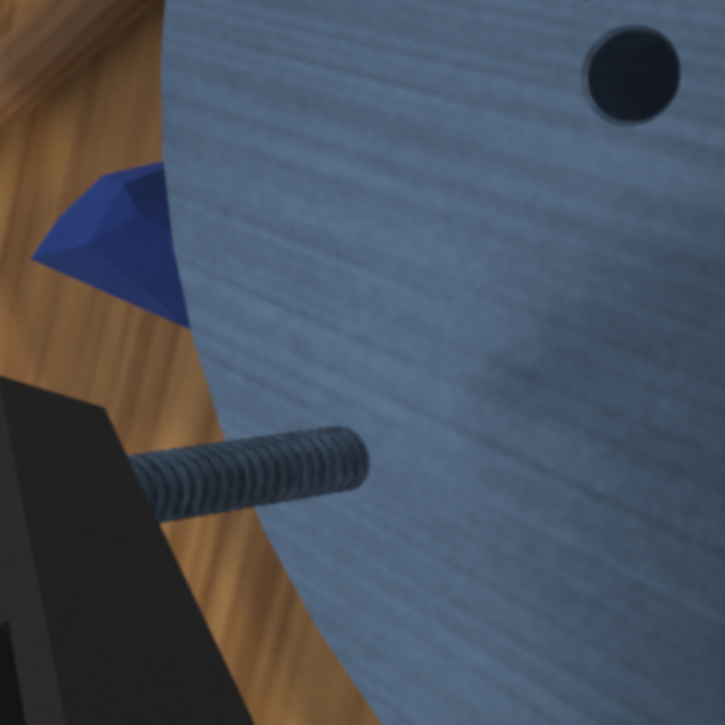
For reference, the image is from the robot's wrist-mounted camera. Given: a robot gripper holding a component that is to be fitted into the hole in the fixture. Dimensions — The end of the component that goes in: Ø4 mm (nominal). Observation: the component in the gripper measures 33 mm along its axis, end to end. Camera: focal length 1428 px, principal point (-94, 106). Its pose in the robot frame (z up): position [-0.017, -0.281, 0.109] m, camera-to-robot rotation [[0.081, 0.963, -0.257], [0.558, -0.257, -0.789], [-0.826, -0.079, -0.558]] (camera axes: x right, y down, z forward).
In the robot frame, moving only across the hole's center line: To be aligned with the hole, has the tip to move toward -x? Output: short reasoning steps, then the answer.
Move toward the bottom of the picture ≈ -23.6 mm, along [0.98, -0.19, 0.00]
Move further from the camera ≈ -12.9 mm, along [-0.19, -0.98, 0.00]
x: -23.6 × 0.98 + -12.9 × -0.19 = -20.7 mm
So: Yes
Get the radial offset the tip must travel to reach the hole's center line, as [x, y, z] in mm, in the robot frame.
[-20.8, 17.2, 0.0]
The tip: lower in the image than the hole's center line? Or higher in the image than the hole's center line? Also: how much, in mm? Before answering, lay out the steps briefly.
Tip at (345, 457), hole at (629, 75)
Gap along the axis ≈ 10.2 mm
Pushed straight in, it lands at (446, 448)
Its miss has a component of 377.3 px toward the bottom of the picture
Scale that way ≈ 15.95 px/mm
Offset = 377.3 / 15.95 = 23.7 mm
So: 23.7 mm lower
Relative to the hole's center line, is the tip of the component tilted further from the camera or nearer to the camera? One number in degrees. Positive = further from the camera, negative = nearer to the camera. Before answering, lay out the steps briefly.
Tip at (345, 457)
10 mm back along its center line: (234, 474)
If it were straight, that would be at (233, 467)
The difference has a component of 1.6 px nearer to the camera
At about 13.18 px/mm, that's 1.6 / 13.18 = 0.1 mm
Its back end leans asin(0.1 / 10) = 1° that way, so its tip points further from the camera
So: 1
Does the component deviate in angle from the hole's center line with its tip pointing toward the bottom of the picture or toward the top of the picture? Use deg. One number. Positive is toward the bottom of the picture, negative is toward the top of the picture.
-2
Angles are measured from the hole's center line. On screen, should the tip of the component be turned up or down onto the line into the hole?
down
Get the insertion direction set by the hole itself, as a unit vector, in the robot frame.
[0.00, 0.00, -1.00]
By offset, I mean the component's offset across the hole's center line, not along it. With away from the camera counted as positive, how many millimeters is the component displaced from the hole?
12.9 mm
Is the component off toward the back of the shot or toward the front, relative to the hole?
Toward the back
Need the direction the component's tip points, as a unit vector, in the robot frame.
[-0.04, 0.00, -1.00]
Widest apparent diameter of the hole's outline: 94 px
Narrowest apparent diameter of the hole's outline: 88 px
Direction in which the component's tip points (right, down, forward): [0.82, 0.04, 0.57]
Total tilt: 2°
